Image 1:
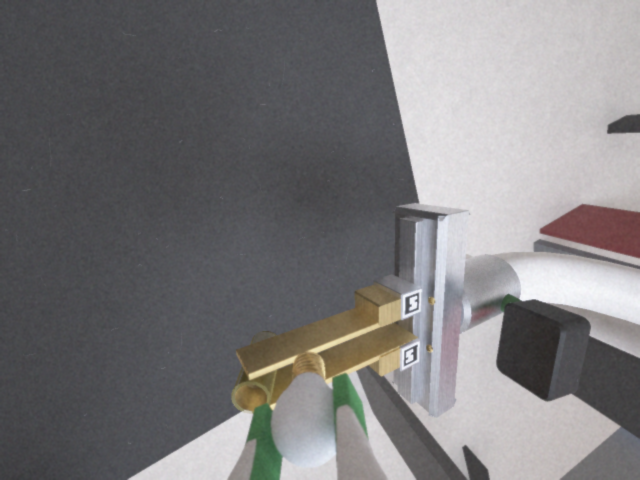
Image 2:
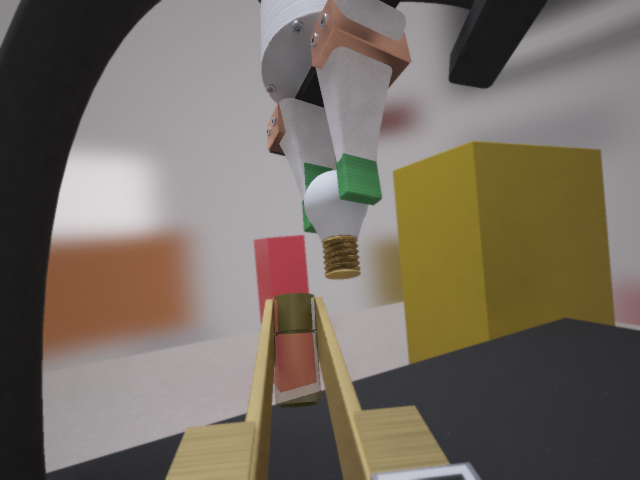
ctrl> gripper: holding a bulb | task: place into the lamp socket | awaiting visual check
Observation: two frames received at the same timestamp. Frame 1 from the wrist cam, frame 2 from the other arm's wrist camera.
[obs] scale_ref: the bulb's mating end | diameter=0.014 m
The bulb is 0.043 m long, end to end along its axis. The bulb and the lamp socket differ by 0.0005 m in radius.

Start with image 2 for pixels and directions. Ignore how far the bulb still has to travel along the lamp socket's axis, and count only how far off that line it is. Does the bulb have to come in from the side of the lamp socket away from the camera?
No
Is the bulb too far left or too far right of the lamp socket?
right
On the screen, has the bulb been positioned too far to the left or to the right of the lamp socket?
It has been positioned too far to the right.
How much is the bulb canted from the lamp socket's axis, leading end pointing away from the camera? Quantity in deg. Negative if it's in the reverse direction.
2.2
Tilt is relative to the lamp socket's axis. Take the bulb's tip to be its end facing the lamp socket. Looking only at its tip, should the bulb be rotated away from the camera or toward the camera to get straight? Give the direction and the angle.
Toward the camera, 2.2°
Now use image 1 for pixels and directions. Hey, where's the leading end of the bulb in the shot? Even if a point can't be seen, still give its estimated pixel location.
(308, 364)
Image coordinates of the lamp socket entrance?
(251, 397)
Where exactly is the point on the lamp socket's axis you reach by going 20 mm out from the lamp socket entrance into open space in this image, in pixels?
(240, 436)
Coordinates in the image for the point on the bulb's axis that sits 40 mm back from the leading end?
(308, 448)
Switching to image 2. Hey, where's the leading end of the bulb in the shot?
(343, 276)
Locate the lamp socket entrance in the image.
(294, 297)
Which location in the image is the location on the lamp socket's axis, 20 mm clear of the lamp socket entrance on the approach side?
(292, 254)
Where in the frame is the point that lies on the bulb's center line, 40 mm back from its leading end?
(333, 181)
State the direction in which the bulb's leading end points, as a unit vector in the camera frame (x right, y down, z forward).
[0.07, 0.95, -0.32]
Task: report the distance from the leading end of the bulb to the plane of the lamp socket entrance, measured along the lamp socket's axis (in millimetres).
1.5 mm
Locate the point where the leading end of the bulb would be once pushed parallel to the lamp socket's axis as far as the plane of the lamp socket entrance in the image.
(343, 279)
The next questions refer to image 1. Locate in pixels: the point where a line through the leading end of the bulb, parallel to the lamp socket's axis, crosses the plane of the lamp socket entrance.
(308, 361)
